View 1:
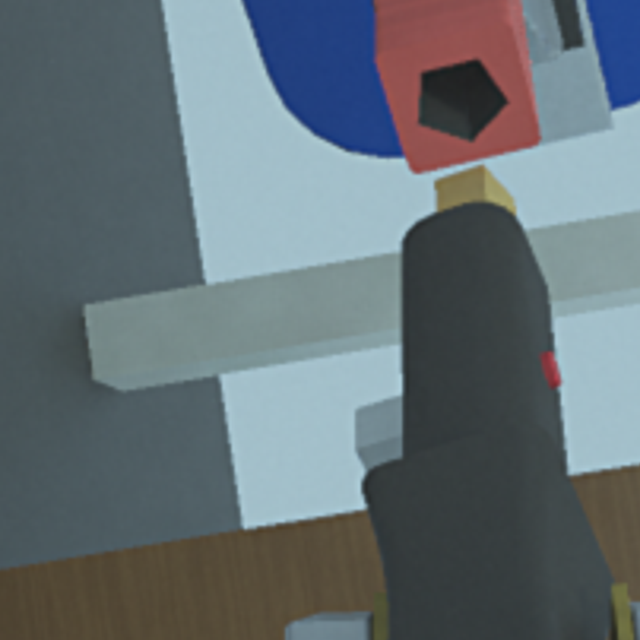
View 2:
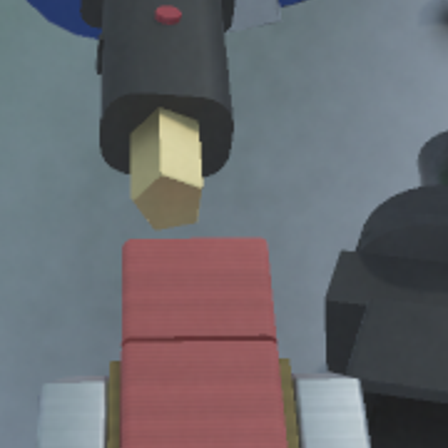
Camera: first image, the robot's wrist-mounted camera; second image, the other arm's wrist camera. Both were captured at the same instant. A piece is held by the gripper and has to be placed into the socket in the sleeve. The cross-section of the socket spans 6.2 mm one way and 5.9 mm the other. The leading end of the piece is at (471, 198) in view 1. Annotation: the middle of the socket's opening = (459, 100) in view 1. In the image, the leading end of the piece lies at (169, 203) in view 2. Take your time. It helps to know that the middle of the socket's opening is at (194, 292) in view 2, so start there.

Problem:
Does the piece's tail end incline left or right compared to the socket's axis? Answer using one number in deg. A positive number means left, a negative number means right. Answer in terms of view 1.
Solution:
1

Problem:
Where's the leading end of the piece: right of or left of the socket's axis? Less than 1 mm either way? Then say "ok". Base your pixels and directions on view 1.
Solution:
ok

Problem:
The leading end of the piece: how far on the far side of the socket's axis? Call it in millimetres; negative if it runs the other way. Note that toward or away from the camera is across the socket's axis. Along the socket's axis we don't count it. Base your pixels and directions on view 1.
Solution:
2

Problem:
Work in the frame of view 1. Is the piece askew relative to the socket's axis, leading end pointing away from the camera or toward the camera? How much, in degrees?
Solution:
Toward, 1 degree

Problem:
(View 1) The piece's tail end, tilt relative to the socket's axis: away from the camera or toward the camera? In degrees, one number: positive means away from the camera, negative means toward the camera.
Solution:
1

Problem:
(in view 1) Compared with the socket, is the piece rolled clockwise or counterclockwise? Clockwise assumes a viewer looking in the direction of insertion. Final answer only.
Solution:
Counterclockwise

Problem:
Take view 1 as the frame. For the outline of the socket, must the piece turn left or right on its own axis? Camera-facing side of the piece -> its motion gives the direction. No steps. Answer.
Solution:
Right

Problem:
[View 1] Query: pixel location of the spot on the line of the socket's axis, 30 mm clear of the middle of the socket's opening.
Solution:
(482, 361)

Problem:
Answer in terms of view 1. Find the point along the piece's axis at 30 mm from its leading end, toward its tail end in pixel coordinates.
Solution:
(489, 503)

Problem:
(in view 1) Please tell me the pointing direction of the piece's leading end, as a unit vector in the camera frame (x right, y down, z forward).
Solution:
[-0.04, -0.62, 0.79]

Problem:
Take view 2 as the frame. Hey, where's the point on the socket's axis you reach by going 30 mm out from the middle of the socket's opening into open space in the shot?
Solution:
(185, 55)

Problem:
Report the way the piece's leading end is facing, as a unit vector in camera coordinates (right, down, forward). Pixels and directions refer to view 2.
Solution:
[0.03, 0.60, -0.80]

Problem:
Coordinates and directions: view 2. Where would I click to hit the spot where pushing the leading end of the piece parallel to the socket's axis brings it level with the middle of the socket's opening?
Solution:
(171, 293)

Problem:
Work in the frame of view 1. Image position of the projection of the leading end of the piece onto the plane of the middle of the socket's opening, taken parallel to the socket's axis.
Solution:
(464, 120)
